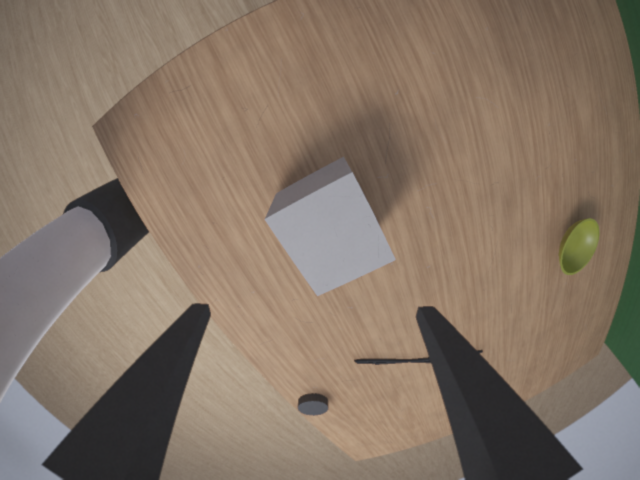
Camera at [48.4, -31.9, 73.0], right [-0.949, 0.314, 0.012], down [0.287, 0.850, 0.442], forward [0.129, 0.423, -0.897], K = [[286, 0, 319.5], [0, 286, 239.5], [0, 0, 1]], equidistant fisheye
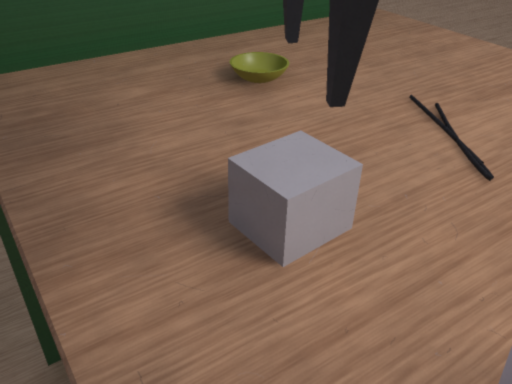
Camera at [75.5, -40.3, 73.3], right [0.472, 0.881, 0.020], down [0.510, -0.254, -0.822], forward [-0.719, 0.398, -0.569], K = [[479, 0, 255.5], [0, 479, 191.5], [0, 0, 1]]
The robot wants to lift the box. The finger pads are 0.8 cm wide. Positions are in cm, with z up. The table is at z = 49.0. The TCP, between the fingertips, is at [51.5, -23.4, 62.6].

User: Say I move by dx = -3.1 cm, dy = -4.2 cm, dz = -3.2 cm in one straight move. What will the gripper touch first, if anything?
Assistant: Nothing
